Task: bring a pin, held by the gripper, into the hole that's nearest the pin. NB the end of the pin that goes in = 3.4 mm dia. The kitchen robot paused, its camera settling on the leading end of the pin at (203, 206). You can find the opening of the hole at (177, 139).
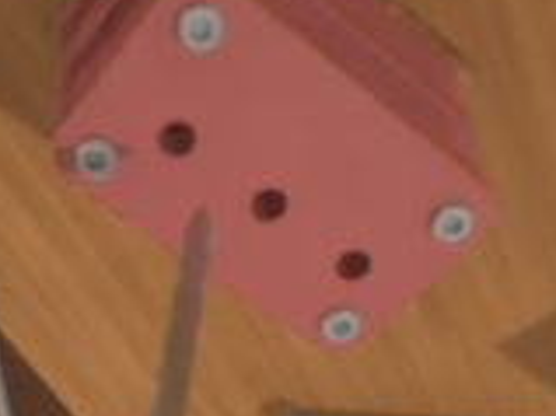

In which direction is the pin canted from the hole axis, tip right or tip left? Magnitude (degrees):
Right, 7 deg
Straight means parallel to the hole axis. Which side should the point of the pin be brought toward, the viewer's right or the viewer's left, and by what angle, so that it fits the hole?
The viewer's left, 7°
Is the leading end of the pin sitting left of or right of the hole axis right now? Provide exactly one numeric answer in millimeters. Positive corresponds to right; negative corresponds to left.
2.8
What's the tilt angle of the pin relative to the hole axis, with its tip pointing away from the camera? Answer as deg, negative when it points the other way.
3
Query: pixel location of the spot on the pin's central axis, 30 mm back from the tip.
(176, 368)
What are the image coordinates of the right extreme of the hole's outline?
(196, 138)
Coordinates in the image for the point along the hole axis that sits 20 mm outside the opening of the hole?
(180, 236)
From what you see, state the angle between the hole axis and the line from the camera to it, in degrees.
31 deg
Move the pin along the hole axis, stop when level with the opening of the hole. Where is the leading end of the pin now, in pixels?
(199, 133)
